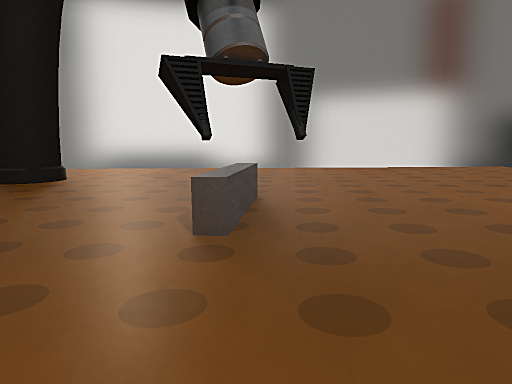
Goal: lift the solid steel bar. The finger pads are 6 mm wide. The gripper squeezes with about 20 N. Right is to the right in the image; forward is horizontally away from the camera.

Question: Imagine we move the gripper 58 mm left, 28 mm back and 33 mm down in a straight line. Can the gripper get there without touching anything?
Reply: No.
